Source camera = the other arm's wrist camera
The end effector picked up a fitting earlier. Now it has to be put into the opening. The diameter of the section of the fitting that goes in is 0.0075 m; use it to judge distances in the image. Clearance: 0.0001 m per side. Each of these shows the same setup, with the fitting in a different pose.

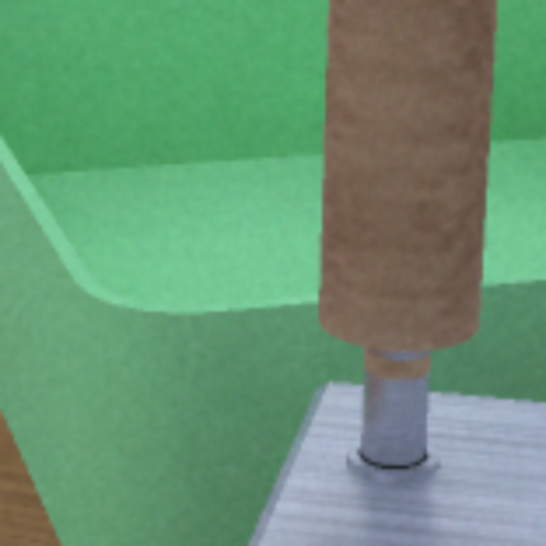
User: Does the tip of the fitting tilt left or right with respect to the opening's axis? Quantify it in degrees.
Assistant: 0 deg
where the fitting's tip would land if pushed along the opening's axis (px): (393, 453)
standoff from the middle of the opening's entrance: 0 mm

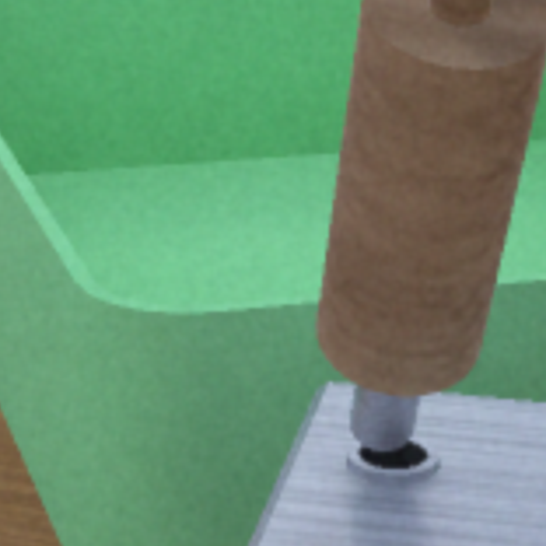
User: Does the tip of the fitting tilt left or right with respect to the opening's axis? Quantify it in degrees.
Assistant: left, 5 deg
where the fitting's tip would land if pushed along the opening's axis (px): (380, 453)
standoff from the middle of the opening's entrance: 3 mm

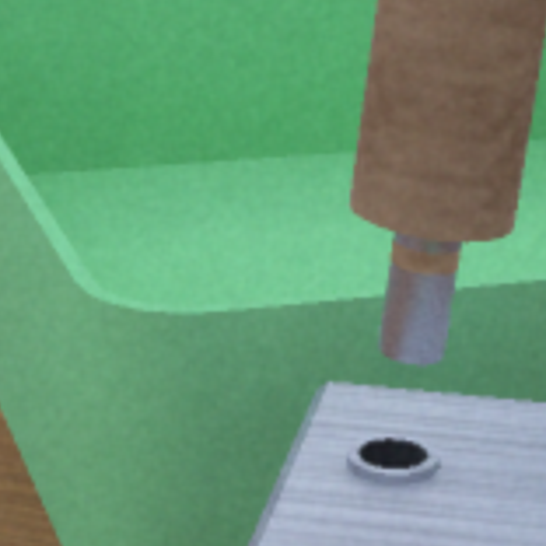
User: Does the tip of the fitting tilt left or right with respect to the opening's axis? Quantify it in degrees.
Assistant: left, 5 deg
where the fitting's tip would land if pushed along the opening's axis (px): (405, 469)
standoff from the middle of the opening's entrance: 14 mm

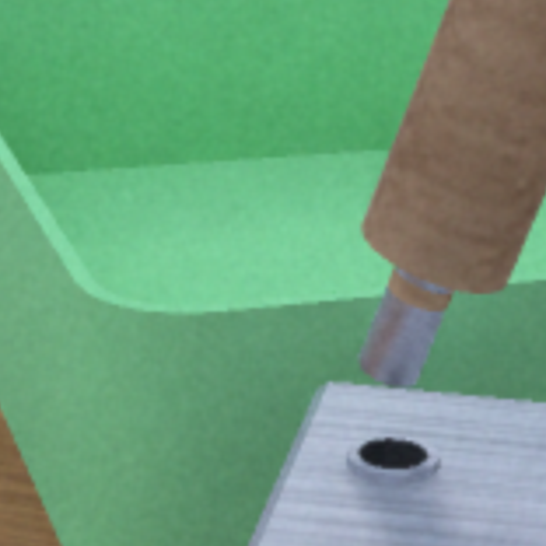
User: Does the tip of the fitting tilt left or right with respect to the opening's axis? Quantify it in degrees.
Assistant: left, 18 deg
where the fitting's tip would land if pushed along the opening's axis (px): (384, 423)
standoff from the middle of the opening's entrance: 7 mm

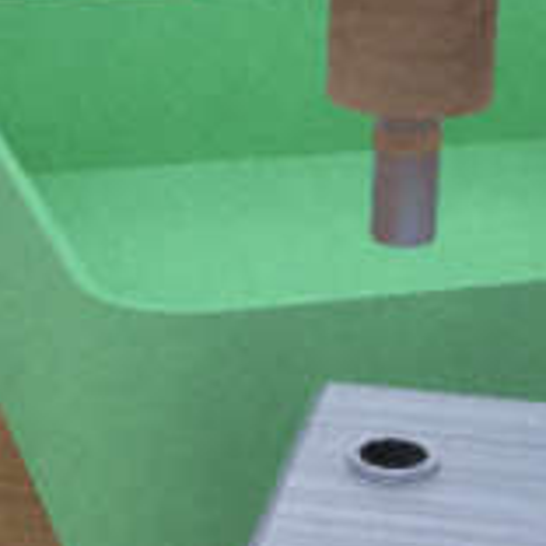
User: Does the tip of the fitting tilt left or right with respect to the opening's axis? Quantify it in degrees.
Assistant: 0 deg
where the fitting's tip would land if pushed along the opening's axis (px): (393, 453)
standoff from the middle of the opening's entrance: 26 mm

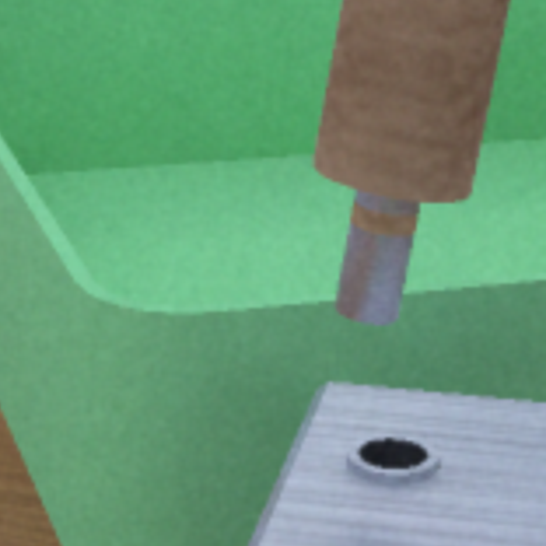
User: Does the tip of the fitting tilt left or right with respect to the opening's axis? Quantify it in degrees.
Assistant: left, 8 deg
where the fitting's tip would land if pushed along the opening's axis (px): (360, 441)
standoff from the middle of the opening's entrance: 16 mm

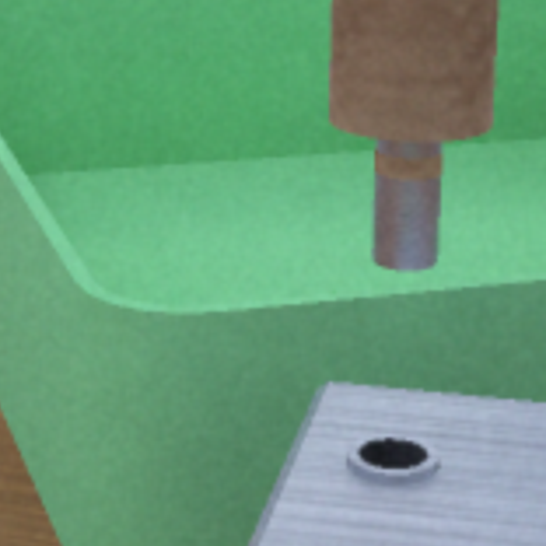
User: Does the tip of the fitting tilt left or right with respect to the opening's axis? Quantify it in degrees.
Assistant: 0 deg
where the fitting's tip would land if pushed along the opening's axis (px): (396, 447)
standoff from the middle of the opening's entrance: 23 mm
